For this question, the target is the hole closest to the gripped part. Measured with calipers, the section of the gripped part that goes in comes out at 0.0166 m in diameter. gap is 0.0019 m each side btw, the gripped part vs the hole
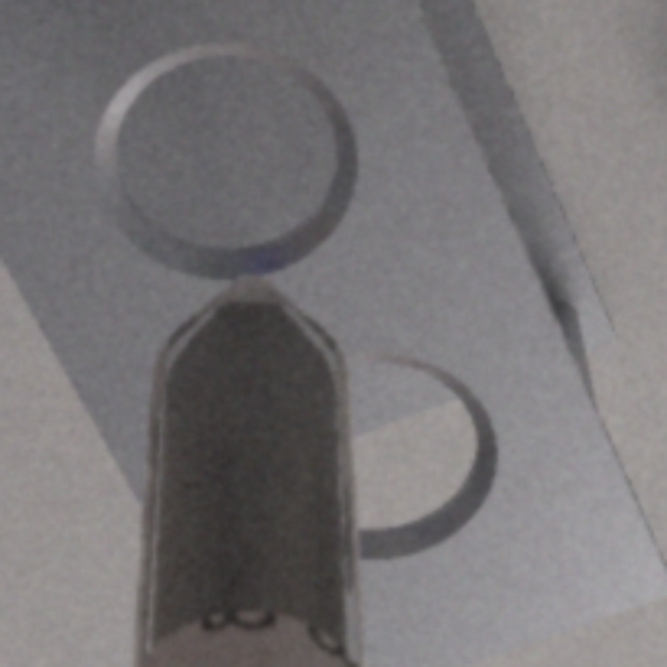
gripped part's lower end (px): [251, 295]
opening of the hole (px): [226, 164]
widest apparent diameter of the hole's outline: 223 px
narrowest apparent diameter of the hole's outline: 199 px
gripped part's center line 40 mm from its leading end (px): [249, 568]
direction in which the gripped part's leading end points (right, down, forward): [0.00, -0.54, 0.84]
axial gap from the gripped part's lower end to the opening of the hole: 12 mm
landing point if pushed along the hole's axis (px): [251, 229]
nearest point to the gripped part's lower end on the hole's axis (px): [224, 228]
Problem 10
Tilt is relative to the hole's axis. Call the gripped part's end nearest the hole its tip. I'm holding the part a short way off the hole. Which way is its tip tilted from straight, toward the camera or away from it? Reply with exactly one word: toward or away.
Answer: toward
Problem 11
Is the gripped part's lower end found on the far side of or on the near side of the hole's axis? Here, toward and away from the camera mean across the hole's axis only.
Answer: far side
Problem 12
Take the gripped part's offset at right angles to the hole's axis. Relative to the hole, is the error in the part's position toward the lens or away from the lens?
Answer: Away from the lens
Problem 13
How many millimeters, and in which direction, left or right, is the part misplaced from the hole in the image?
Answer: 2 mm, right
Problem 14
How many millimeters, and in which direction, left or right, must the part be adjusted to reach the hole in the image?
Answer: 2 mm, left
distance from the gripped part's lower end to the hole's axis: 7 mm
